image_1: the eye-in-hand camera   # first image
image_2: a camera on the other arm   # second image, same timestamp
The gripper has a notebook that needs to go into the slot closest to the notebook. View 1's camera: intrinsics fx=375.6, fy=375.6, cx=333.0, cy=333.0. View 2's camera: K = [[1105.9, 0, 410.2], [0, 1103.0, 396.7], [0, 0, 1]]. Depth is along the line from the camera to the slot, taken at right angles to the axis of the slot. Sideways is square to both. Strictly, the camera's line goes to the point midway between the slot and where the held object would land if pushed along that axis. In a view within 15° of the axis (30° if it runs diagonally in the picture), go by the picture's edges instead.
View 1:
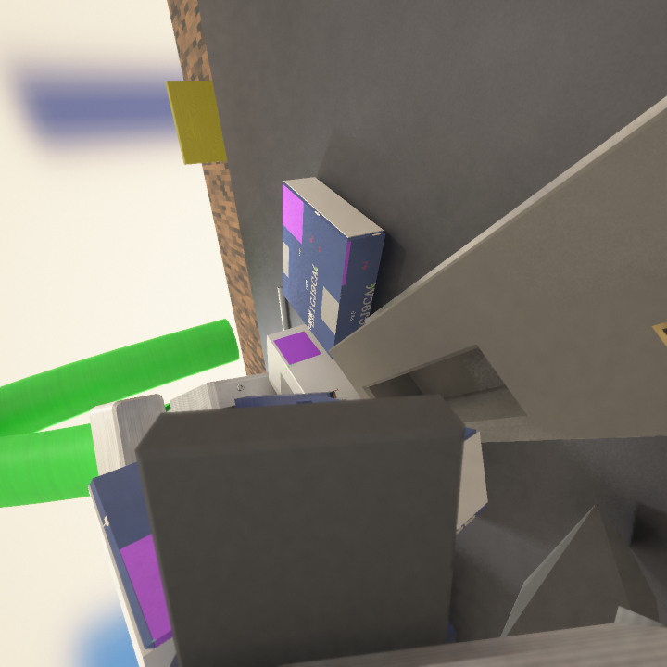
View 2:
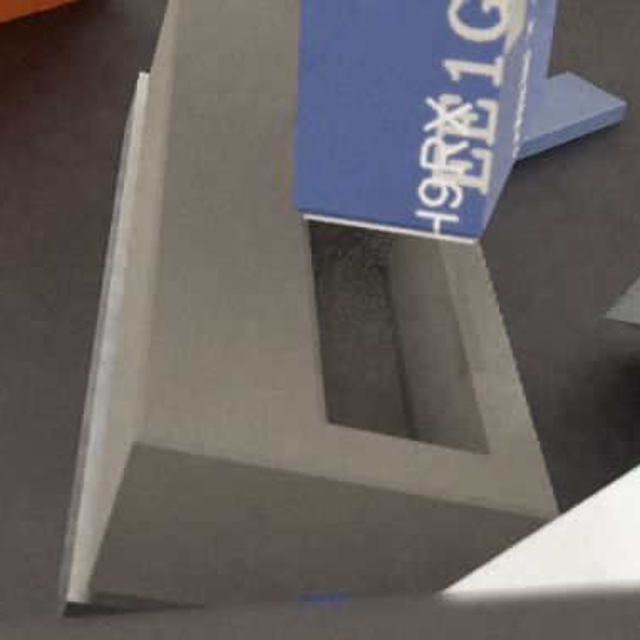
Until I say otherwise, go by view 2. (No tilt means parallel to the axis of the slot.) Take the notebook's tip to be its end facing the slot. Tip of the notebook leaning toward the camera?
Yes

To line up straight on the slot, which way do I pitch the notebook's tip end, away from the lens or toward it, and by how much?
Away from the lens, 7°

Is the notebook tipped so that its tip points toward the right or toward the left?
Its tip points toward the right.

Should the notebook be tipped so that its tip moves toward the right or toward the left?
Its tip should move toward the left.

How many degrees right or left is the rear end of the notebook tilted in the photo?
18° left.
